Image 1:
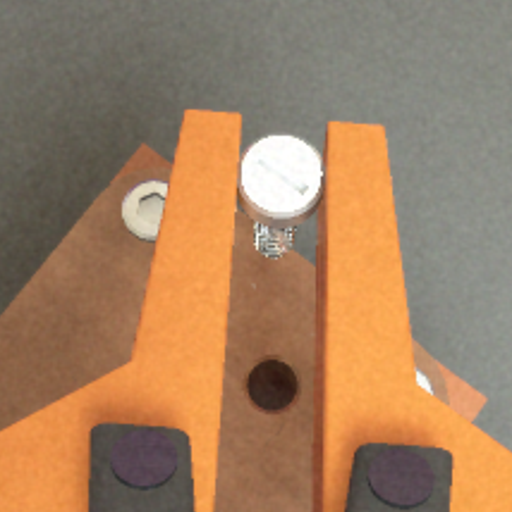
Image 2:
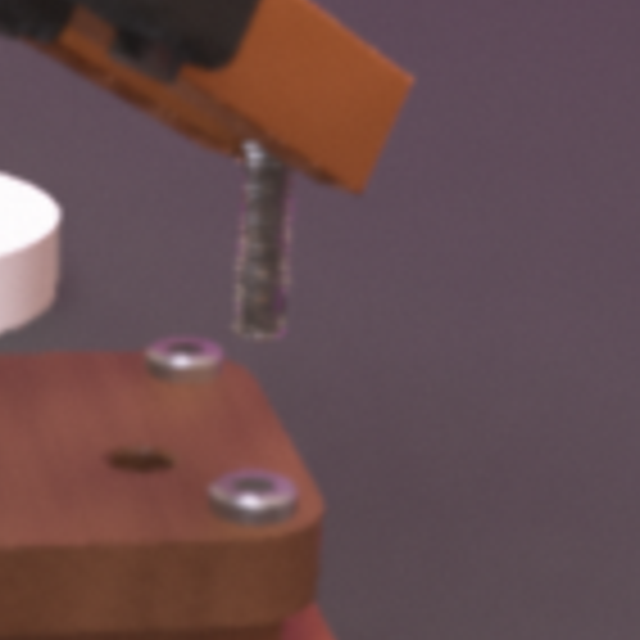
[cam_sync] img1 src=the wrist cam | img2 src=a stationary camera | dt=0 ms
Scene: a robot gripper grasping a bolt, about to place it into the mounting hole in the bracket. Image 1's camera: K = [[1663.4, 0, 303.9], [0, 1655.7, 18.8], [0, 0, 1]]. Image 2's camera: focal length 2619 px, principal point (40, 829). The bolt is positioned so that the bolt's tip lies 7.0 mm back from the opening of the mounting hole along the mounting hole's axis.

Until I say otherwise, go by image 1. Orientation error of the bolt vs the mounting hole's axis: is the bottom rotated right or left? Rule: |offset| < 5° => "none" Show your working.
Bottom at (273, 239)
20 mm back along its center line: (280, 181)
If it were straight, that would be at (286, 188)
The difference has a component of 6.1 px left
At about 11.62 px/mm, that's 6.1 / 11.62 = 0.5 mm
Its upper end leans asin(0.5 / 20) = 1° that way, so its bottom points right
=> none
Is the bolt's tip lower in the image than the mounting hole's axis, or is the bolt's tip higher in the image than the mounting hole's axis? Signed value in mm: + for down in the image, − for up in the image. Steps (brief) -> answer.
Bottom at (273, 239), mounting hole at (272, 384)
Gap along the axis ≈ 7.0 mm
Pushed straight in, it lands at (269, 254)
Its miss has a component of 129.9 px up in the image
Scale that way ≈ 9.99 px/mm
Offset = 129.9 / 9.99 = 13.0 mm
=> -13.0
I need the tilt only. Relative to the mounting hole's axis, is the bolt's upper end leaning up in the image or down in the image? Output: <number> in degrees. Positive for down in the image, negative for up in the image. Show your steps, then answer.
Bottom at (273, 239)
20 mm back along its center line: (280, 181)
If it were straight, that would be at (286, 188)
The difference has a component of 7.4 px up in the image
At about 11.28 px/mm, that's 7.4 / 11.28 = 0.7 mm
Its upper end leans asin(0.7 / 20) = 2° that way, so its bottom points down in the image
=> -2
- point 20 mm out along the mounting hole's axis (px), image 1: (285, 353)
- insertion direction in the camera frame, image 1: [-0.07, 0.34, 0.94]
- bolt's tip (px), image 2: (259, 333)
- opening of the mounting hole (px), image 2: (141, 458)
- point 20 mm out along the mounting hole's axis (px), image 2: (150, 198)
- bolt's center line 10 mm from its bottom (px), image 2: (266, 205)
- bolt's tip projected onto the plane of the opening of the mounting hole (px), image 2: (254, 418)
